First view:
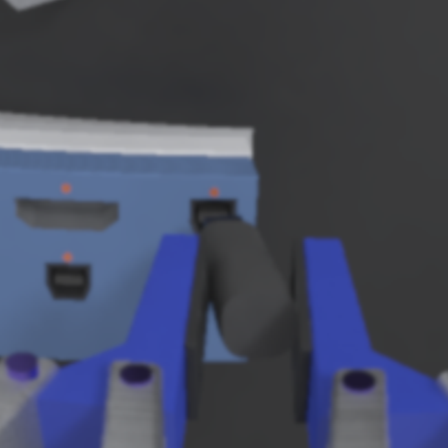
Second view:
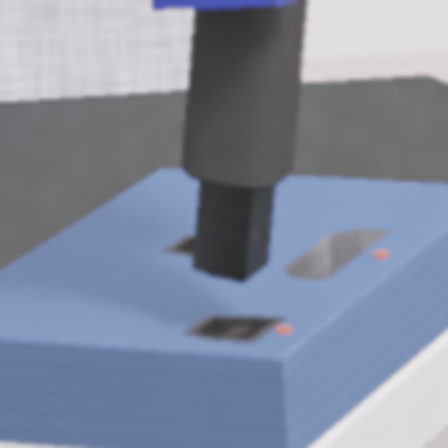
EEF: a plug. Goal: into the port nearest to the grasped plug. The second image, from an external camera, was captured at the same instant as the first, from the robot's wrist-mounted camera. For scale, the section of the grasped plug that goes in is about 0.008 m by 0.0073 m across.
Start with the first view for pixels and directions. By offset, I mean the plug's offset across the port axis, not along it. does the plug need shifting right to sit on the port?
no

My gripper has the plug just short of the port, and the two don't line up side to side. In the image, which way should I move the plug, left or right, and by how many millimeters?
Left, 1.4 mm

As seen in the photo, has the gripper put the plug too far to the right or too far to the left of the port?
It has put it too far to the right.

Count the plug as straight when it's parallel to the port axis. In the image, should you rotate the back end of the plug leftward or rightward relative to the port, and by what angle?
Leftward, 2°

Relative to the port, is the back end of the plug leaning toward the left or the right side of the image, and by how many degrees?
Toward the right side, 2 degrees

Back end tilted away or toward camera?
toward

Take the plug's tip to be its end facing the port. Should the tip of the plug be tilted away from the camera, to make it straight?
No
